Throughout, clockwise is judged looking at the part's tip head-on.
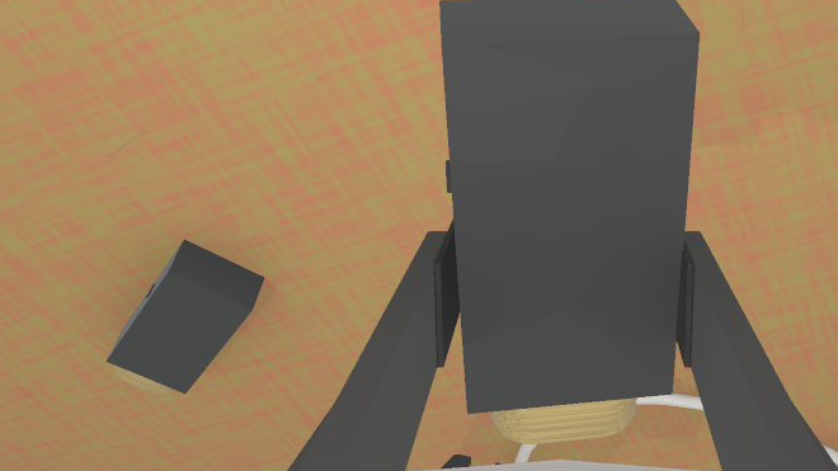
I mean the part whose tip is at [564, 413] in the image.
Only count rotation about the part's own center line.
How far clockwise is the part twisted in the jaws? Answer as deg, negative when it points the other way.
+8
